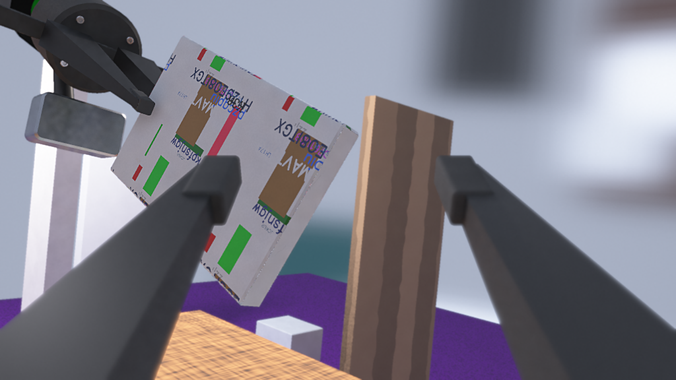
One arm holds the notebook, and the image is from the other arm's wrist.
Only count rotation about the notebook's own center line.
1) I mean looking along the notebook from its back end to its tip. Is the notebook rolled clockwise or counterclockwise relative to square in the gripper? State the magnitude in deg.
7° counterclockwise
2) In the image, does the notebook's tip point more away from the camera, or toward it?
toward
